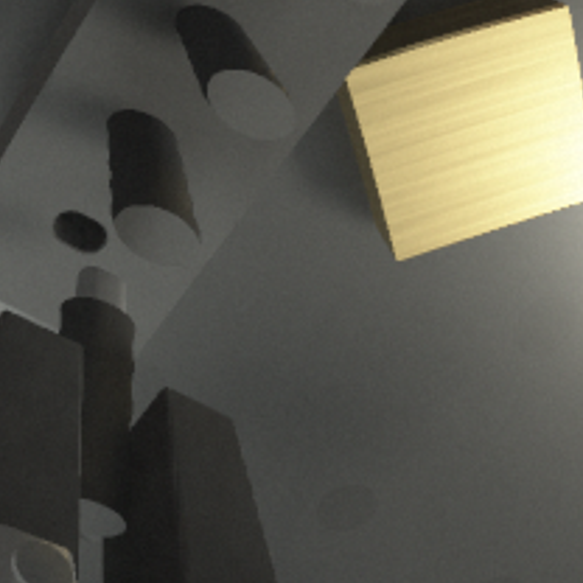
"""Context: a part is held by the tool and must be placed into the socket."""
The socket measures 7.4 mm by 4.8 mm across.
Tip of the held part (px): (100, 281)
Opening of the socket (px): (79, 232)
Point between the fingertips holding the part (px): (92, 411)
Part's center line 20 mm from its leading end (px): (92, 398)
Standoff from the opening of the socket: 9.3 mm
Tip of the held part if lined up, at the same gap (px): (78, 265)
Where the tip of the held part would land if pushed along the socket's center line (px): (100, 247)
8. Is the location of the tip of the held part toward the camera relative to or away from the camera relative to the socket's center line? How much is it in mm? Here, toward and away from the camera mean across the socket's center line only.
2.4 mm away
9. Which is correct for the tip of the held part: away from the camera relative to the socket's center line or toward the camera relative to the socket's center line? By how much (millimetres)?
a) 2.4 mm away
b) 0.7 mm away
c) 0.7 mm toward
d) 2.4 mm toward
a
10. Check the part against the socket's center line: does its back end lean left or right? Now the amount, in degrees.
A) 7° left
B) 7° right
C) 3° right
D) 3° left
D
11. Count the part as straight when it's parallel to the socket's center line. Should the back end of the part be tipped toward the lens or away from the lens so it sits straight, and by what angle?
Toward the lens, 10°
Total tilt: 10°
